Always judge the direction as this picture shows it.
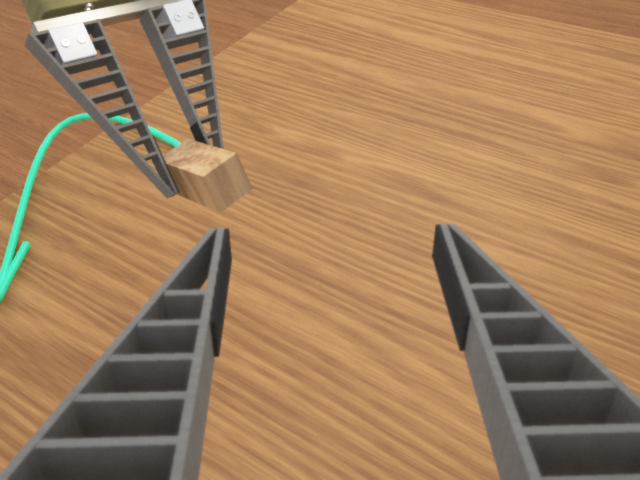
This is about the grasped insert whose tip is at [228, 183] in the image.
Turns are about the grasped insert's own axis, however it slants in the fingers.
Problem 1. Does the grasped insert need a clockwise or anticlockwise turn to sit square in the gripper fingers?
Clockwise
